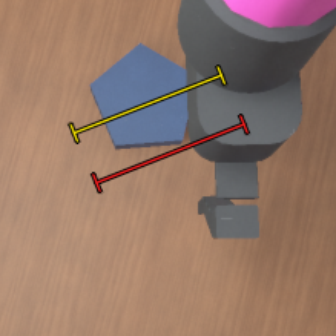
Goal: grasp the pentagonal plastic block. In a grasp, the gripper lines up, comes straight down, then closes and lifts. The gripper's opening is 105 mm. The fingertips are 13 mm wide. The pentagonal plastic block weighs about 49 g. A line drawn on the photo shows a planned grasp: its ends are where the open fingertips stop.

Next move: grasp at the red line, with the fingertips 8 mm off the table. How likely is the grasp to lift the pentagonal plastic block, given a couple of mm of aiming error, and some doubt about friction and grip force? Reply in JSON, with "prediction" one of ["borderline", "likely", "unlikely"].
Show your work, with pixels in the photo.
Open fingertips: (96, 182) and (243, 124)
Way in: clear.
The fingers overlap it by 9 mm from their tips.
They only catch its edge, so the first finger pushes it aside.
Answer: {"prediction": "unlikely"}
